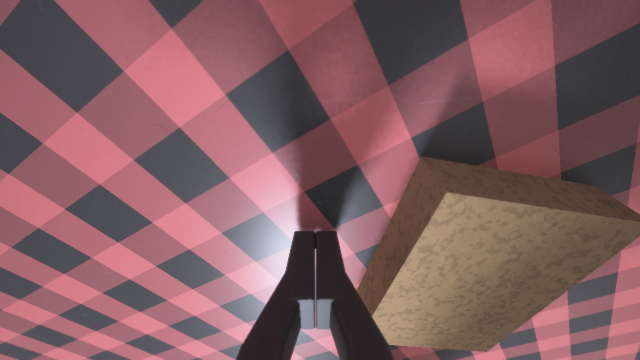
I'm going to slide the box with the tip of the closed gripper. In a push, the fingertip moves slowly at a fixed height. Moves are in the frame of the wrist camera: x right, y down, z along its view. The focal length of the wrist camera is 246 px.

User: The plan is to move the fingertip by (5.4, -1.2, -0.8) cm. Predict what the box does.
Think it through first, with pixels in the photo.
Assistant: The push goes from (315, 246) to (432, 224).
In the photo, it goes mostly right.
The center of mass is at (460, 273). Projected to the push's height, it's at (457, 268).
The push's line passes above the center of mass.
Pushing right, above the center of mass, turns it clockwise.
Answer: It slides, and turns clockwise by about 20° (seen from above).
